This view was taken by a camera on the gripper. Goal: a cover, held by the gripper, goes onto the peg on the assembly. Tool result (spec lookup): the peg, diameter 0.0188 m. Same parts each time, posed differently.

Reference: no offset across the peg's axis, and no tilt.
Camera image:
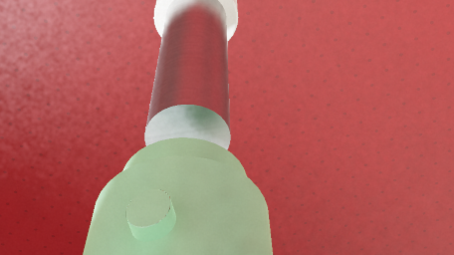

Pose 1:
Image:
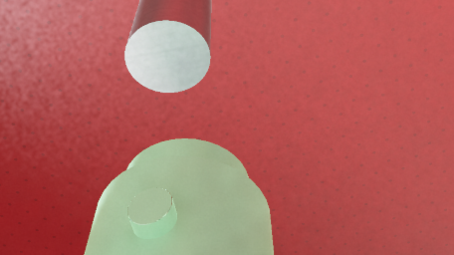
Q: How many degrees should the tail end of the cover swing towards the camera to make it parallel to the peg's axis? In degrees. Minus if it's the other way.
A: 0

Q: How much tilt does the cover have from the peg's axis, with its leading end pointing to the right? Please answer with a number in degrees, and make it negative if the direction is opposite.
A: 1

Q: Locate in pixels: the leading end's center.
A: [186, 186]

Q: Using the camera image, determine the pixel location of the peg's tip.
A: [167, 57]

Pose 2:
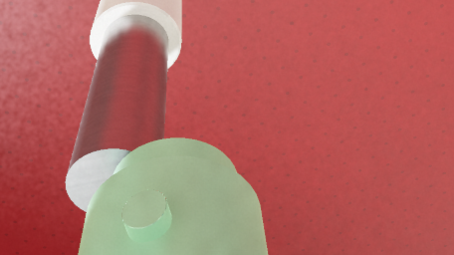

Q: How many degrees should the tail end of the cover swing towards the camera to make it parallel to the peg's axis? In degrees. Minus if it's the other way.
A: 0

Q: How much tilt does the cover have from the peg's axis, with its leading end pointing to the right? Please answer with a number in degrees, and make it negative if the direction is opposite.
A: 0

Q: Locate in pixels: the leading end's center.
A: [175, 185]

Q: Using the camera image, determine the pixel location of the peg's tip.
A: [114, 185]

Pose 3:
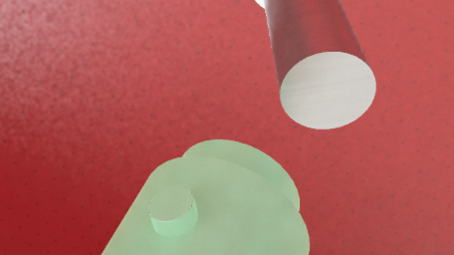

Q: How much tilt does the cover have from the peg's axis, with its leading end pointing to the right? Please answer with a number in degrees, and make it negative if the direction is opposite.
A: 20

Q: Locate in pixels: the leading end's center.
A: [237, 188]

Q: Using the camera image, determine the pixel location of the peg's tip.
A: [328, 91]

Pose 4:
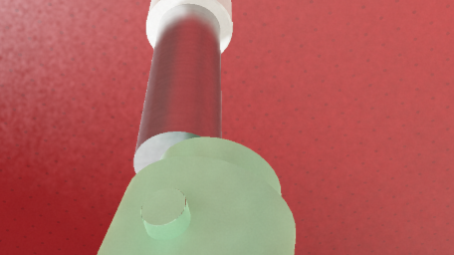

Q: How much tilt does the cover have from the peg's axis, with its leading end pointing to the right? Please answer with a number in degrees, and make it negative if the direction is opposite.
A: 12

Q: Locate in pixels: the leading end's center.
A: [218, 183]

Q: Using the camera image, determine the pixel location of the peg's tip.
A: [178, 164]

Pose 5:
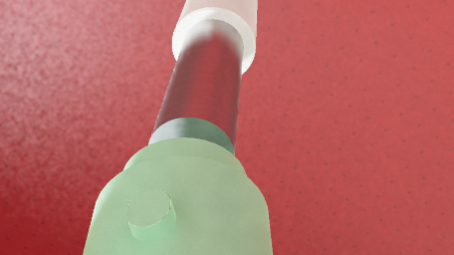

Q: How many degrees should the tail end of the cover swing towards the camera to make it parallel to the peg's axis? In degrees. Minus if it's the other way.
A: 6

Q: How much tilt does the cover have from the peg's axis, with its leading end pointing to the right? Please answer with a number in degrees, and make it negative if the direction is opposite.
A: -6

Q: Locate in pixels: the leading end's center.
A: [184, 184]

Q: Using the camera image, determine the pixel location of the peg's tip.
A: [190, 154]

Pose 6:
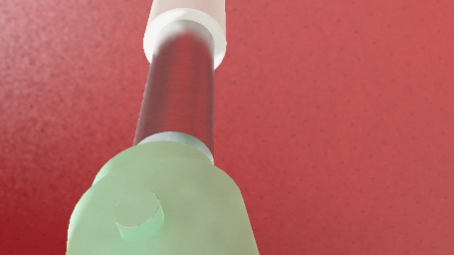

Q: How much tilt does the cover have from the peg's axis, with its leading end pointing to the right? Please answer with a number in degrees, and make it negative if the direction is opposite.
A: -10

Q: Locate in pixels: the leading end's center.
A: [155, 190]

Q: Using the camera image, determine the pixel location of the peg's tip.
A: [171, 165]

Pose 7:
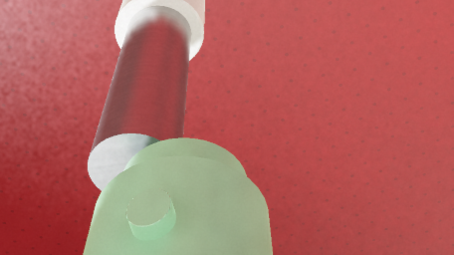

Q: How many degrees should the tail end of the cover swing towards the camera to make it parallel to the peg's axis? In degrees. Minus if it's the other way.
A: 0

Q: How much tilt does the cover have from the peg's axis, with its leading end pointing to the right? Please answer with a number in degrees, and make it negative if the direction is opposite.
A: 0

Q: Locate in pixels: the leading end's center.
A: [184, 185]

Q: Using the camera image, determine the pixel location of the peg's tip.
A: [134, 168]
